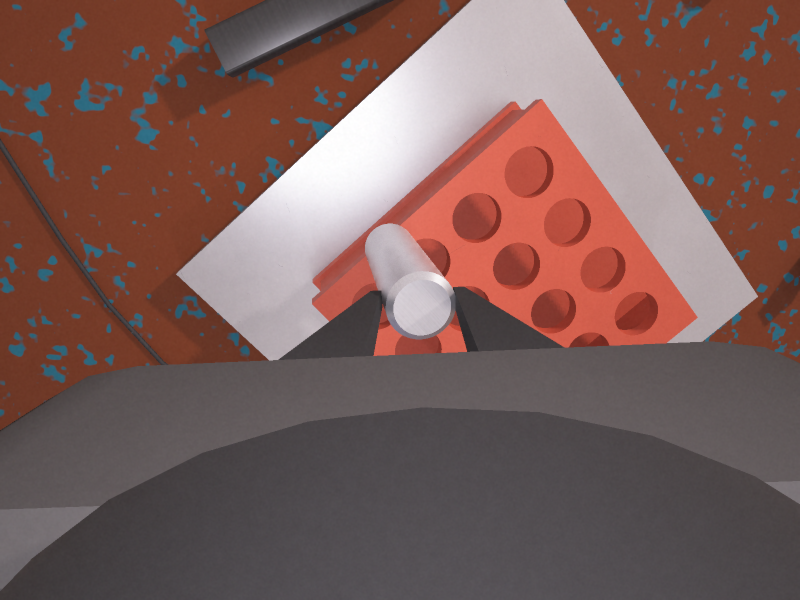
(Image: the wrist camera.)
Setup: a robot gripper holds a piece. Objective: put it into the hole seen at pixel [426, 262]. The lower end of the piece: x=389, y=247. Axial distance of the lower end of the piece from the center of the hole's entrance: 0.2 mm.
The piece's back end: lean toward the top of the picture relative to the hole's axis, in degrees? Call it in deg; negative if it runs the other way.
0.0
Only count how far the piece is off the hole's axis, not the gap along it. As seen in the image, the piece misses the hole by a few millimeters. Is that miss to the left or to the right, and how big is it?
To the left, 16 mm
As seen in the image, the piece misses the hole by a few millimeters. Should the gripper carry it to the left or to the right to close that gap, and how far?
To the right, 16 mm
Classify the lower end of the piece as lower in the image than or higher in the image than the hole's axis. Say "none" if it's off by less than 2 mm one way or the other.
higher
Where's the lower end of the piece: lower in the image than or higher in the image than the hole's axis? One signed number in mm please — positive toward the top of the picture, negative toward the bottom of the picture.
7
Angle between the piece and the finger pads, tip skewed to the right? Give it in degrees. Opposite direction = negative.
-8.5
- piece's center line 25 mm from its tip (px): x=396, y=260
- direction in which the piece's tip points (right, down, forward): [-0.13, -0.30, 0.95]
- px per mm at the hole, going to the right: 2.3
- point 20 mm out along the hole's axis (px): x=434, y=274
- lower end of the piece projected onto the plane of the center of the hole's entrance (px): x=389, y=247
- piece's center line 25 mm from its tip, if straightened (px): x=396, y=260
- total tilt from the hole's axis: 0.0°
